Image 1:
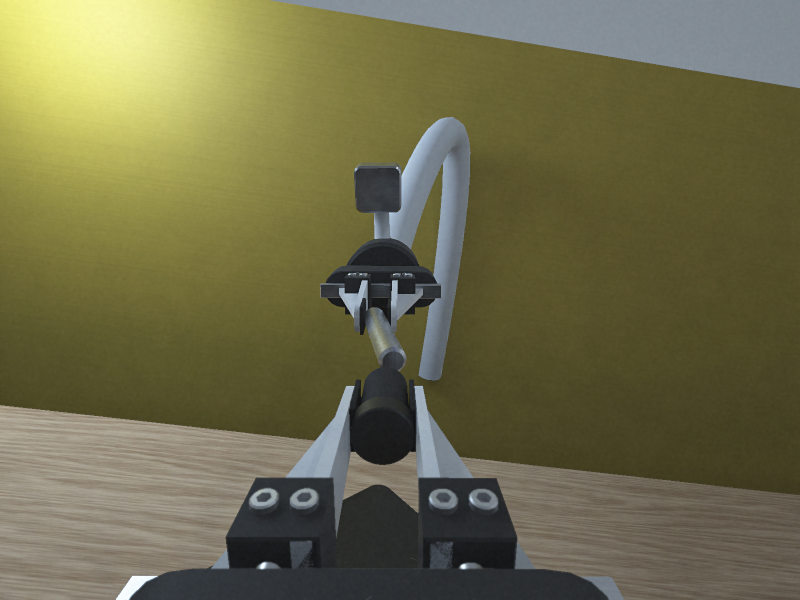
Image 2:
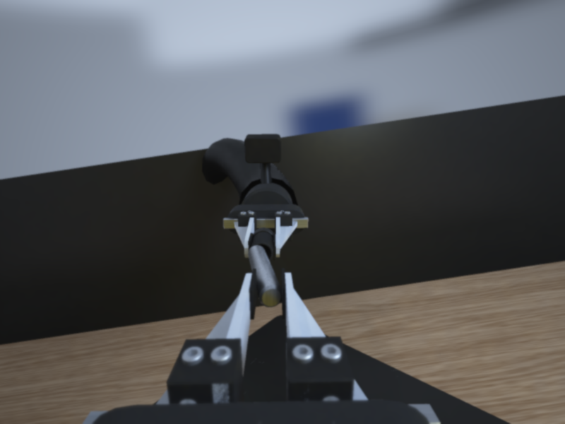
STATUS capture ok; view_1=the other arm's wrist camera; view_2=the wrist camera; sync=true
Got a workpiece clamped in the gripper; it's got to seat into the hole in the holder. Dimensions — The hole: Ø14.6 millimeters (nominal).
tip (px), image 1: (393, 361)
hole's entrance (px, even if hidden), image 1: (385, 387)
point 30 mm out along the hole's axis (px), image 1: (387, 357)
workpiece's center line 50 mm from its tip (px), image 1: (376, 323)
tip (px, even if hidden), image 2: (256, 252)
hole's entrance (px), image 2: (261, 253)
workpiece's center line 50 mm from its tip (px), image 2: (267, 285)
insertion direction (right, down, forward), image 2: [-0.01, -0.22, 0.97]
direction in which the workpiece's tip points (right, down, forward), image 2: [-0.20, -0.20, 0.96]
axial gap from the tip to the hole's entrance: 13 mm
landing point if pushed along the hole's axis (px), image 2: (257, 246)
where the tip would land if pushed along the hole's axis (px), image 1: (392, 374)
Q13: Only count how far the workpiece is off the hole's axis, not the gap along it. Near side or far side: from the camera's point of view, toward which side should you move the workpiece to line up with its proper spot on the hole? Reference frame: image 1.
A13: Far side
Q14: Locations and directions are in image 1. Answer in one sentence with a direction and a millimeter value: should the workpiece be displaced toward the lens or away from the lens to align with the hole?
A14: It should be displaced 6 mm away from the lens.
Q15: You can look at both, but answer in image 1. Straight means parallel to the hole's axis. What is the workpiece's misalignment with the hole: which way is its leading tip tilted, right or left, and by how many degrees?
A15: Right, 11 degrees
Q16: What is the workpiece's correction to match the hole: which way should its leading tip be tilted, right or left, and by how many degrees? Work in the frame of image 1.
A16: Left, 11 degrees
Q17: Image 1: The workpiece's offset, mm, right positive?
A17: 3 mm
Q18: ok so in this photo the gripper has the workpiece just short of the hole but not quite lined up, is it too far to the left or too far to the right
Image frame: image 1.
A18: too far to the right
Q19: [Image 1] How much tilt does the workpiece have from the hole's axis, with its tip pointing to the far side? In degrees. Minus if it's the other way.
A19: 1
